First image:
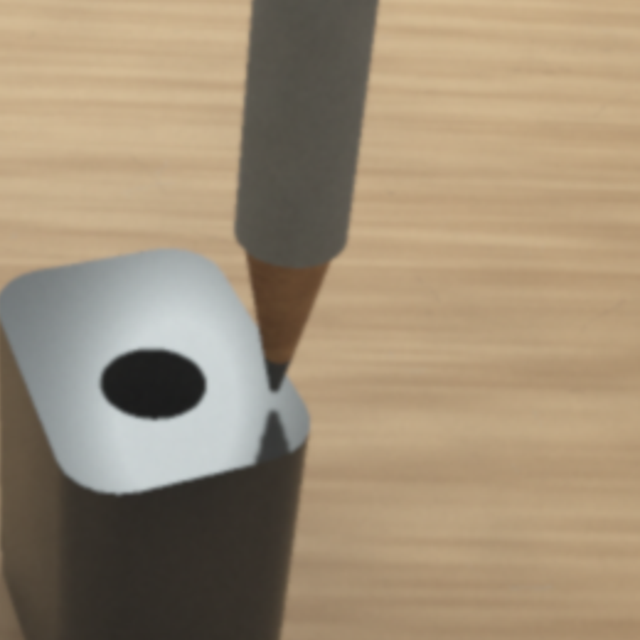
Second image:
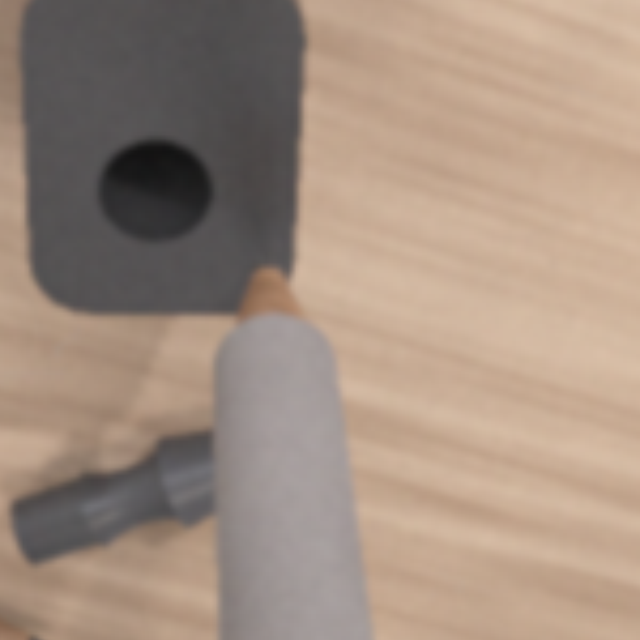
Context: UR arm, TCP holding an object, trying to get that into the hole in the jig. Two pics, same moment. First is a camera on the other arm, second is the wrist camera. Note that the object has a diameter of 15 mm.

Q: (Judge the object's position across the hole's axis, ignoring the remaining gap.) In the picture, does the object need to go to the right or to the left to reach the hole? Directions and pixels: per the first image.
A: It needs to go to the left.

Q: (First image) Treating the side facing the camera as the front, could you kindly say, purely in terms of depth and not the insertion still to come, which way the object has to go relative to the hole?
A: Toward the back
